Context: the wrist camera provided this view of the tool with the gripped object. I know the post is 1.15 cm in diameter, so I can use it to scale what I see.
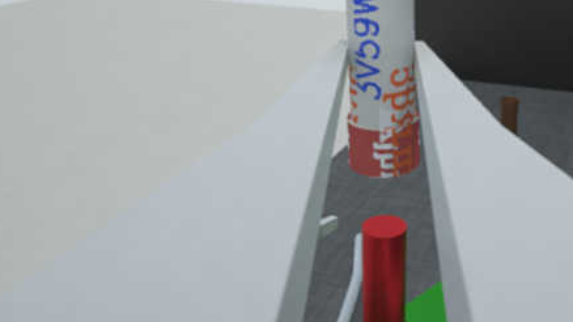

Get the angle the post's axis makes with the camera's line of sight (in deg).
60.7 degrees

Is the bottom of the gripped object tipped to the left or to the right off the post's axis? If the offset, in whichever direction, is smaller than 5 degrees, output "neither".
neither

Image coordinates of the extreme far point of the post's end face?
x=384, y=215

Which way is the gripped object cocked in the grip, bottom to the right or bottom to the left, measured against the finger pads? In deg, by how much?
Right, 2.9 degrees

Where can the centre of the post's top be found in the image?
x=384, y=226

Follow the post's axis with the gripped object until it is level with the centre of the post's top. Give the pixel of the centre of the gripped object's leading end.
x=384, y=253

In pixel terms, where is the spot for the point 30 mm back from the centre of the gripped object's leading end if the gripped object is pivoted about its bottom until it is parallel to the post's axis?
x=385, y=35

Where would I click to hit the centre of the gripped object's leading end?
x=384, y=162

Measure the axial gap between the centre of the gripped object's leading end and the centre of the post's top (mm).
23.3 mm

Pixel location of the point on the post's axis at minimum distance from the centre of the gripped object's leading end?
x=385, y=140

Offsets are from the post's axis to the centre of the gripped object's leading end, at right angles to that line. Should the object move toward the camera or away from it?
away

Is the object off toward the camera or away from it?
toward

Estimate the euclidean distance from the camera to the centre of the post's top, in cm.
18.2 cm

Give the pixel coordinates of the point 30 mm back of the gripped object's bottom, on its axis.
x=380, y=36
